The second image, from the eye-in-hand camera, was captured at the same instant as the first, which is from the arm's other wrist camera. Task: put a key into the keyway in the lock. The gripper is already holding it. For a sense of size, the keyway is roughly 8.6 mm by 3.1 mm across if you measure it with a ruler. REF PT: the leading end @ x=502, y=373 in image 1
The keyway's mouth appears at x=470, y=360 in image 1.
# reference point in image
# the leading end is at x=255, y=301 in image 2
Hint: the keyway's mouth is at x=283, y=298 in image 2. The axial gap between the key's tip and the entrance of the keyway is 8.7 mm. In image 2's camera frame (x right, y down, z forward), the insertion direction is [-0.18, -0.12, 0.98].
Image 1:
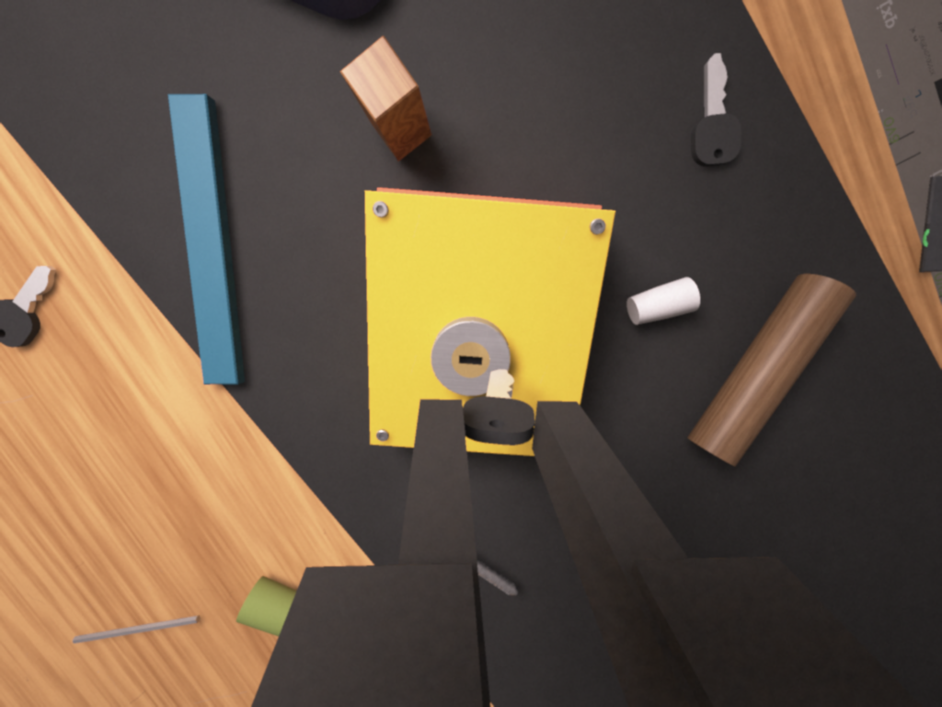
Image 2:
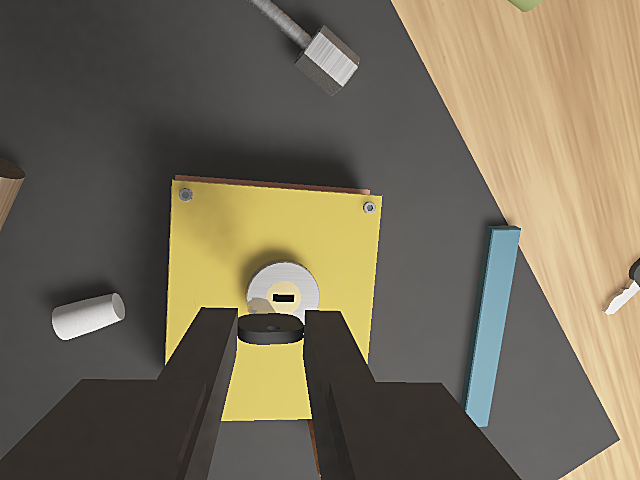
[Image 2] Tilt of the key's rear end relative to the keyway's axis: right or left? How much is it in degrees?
Right, 5 degrees
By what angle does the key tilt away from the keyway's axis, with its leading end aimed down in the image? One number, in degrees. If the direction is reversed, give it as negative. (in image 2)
0
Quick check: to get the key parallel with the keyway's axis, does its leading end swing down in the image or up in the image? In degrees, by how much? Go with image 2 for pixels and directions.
0 degrees
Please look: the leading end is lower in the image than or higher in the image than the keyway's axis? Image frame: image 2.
Higher
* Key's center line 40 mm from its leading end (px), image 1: x=496, y=431
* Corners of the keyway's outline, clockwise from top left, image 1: x=459, y=355, x=482, y=357, x=481, y=364, x=458, y=363
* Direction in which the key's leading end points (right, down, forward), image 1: [0.10, -0.35, 0.93]
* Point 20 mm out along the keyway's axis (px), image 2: x=289, y=311
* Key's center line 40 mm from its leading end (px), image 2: x=273, y=334
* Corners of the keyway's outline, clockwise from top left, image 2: x=273, y=294, x=294, y=294, x=293, y=302, x=272, y=301
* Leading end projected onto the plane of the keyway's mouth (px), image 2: x=254, y=295
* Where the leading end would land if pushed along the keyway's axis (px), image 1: x=501, y=364
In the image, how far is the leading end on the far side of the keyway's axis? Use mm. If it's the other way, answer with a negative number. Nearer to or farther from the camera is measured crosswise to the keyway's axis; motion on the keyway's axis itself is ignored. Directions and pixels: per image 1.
+2.0
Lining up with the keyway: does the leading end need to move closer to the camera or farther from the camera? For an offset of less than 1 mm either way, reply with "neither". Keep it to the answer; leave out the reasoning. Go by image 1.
Closer
